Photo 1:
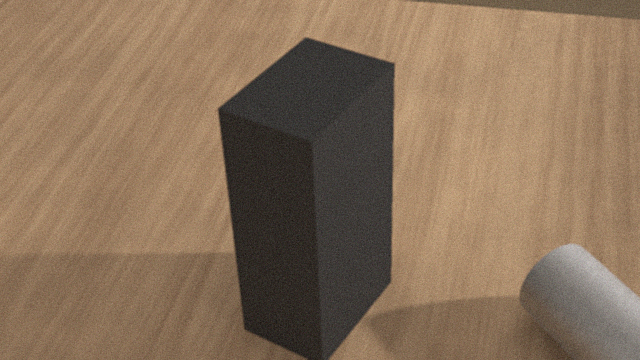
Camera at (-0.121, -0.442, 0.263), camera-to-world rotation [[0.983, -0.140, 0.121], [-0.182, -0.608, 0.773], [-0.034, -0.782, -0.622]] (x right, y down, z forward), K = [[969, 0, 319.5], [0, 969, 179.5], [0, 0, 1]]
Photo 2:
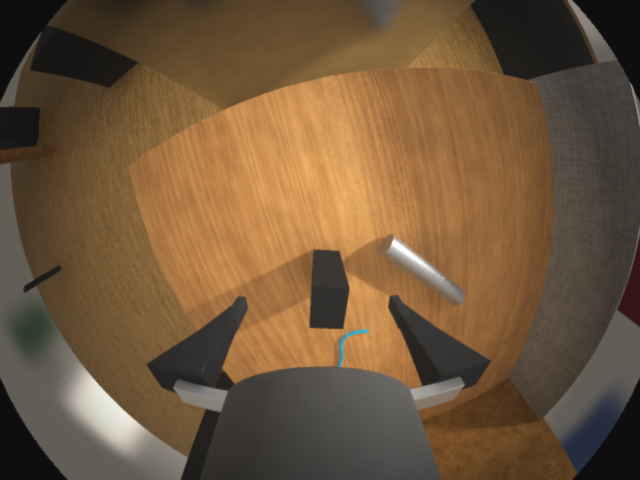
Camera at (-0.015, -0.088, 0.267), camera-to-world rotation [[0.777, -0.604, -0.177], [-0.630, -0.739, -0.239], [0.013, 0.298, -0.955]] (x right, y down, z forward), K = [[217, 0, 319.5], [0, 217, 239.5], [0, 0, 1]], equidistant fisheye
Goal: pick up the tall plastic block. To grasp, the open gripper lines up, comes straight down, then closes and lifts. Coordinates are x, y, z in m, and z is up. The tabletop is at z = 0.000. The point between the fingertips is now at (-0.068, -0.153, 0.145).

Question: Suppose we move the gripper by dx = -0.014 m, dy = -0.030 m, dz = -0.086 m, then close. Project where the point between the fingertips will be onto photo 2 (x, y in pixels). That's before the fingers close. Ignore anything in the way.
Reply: (325, 284)

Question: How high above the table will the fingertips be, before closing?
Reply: 0.059 m

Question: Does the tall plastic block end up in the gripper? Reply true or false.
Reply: true
